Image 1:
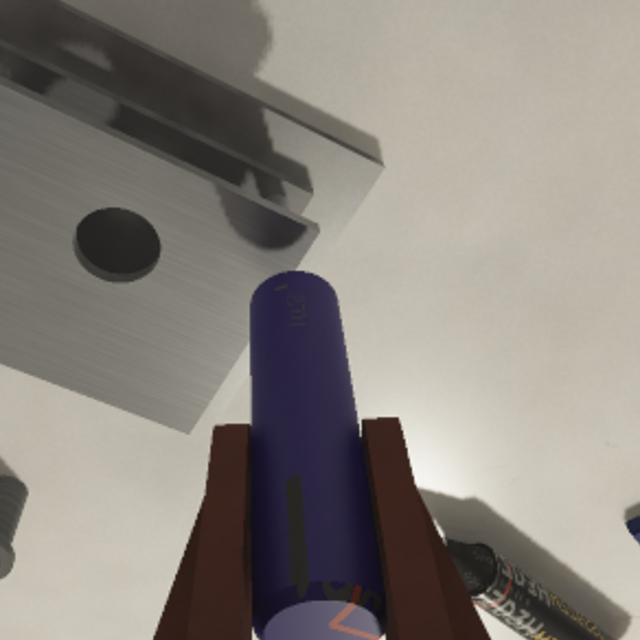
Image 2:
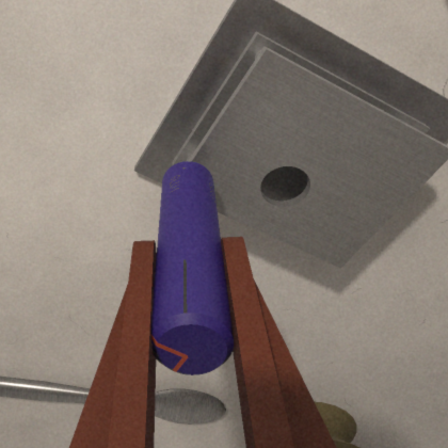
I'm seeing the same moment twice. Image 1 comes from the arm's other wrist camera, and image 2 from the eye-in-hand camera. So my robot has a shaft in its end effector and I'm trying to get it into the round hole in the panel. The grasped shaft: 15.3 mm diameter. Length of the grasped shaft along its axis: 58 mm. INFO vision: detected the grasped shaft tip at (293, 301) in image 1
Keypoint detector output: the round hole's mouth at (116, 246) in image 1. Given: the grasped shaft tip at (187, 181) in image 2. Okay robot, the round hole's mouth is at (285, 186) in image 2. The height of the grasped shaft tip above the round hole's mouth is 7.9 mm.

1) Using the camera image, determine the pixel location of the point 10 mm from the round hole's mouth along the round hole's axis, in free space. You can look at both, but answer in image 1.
(107, 276)
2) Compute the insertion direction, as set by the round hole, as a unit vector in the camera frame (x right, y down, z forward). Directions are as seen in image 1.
[-0.01, -0.47, 0.88]
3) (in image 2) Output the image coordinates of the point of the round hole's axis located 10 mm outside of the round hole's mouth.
(292, 206)
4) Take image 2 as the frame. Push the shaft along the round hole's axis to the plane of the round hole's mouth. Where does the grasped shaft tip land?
(187, 167)
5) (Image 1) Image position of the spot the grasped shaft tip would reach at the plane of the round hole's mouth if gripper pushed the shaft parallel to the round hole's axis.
(291, 277)
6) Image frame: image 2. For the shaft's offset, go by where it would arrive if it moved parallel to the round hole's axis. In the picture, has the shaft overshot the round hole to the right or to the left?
It has overshot to the left.
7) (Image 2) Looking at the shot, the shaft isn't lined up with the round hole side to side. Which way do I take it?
Right
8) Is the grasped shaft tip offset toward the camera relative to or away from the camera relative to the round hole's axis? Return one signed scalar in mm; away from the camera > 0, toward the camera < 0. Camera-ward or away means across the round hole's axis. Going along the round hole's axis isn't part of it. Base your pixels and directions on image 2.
-14
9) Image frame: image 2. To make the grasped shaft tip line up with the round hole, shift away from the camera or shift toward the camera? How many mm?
14 mm away
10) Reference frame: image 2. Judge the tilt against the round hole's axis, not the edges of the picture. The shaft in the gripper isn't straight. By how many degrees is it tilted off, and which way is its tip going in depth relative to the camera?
4°, tip away from the camera
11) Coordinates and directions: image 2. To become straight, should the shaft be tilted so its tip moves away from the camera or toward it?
It should be tilted so its tip moves toward the camera.
